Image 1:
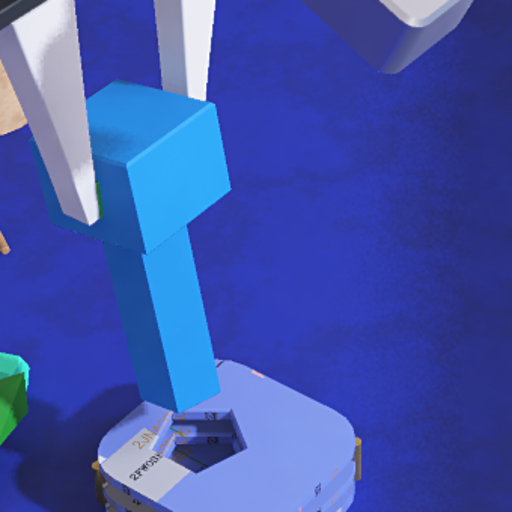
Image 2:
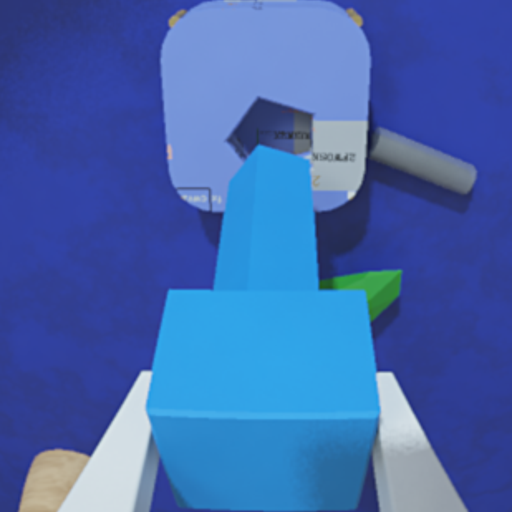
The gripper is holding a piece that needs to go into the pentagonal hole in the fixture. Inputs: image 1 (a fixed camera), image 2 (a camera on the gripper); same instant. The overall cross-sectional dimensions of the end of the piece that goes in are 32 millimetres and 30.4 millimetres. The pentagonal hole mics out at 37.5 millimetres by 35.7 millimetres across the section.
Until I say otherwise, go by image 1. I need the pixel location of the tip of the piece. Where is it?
(182, 389)
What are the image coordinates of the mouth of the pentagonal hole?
(199, 437)
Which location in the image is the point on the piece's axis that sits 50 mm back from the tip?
(158, 284)
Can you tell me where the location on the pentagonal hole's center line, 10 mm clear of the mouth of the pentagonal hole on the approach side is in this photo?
(197, 419)
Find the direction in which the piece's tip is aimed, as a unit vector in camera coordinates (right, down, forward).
[0.15, 0.75, 0.64]
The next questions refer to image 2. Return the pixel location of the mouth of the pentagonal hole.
(274, 142)
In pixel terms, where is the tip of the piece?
(273, 180)
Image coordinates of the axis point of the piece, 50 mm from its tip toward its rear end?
(270, 268)
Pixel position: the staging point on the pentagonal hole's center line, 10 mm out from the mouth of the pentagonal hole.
(273, 151)
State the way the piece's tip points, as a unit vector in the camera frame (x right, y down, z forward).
[0.01, -0.58, 0.82]
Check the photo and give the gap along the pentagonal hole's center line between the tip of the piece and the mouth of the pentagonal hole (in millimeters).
22.1 mm
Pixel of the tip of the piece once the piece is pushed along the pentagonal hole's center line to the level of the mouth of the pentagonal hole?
(274, 157)
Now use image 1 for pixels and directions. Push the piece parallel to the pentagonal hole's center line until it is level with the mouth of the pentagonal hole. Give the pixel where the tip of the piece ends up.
(186, 430)
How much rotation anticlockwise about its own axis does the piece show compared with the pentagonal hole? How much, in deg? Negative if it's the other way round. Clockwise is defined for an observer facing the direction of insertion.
0
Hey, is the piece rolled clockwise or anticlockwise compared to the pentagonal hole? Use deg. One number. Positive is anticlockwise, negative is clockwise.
0
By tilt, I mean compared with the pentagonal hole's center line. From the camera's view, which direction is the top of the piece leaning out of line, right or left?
Left
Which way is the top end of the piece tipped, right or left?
It's tipped left.
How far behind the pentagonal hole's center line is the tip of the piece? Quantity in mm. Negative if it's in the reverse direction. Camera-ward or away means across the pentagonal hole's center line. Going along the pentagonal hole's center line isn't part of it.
4.7
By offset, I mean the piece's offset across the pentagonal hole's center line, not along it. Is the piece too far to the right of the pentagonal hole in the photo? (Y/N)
N
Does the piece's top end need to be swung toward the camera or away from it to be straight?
The top end needs to be swung toward the camera.
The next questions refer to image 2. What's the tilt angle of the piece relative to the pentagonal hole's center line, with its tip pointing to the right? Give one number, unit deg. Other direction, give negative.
0
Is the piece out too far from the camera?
Yes
